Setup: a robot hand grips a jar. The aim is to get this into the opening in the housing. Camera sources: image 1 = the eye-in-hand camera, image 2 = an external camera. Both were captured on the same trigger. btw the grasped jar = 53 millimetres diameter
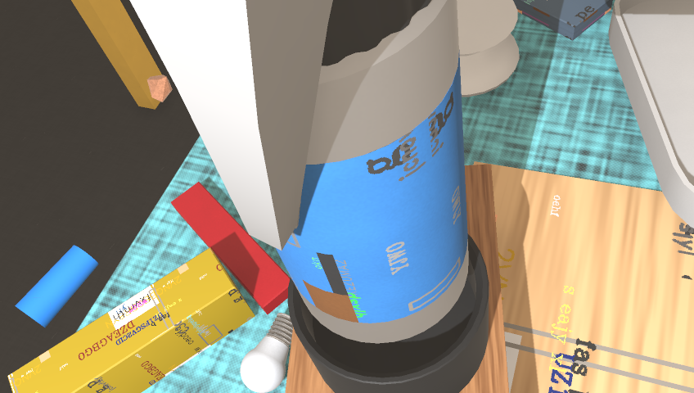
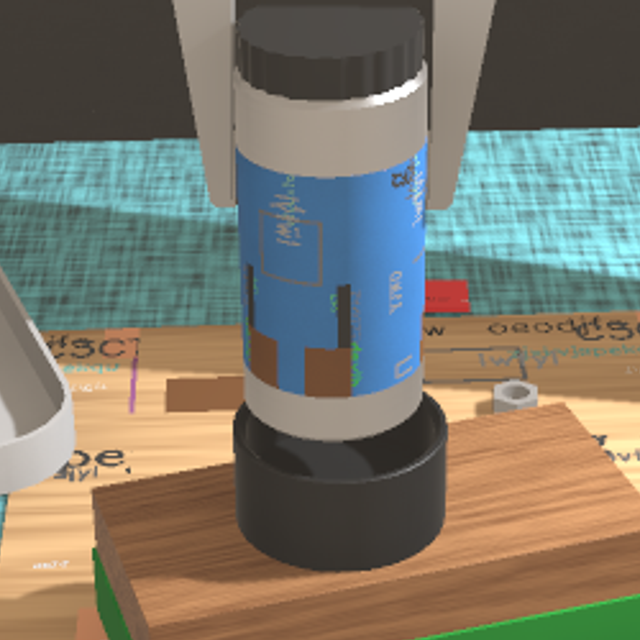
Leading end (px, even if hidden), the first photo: (381,264)
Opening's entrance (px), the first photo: (385,284)
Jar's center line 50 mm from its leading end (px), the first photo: (355,166)
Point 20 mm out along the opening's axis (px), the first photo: (377,252)
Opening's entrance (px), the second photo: (339,423)
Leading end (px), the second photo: (333,397)
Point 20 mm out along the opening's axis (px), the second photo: (338,366)
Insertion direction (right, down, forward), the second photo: [0.06, 0.85, 0.52]
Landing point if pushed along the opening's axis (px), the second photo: (333,424)
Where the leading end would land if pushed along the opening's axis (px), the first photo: (385,278)

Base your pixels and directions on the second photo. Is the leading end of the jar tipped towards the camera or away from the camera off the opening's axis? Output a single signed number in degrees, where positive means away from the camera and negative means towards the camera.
0

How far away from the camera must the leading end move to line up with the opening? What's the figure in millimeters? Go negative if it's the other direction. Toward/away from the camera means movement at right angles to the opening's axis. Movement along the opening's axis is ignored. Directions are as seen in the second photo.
0.6

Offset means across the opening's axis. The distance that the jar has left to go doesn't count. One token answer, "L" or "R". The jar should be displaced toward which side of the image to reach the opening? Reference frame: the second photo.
R

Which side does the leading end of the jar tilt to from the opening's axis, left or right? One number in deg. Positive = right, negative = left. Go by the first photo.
0
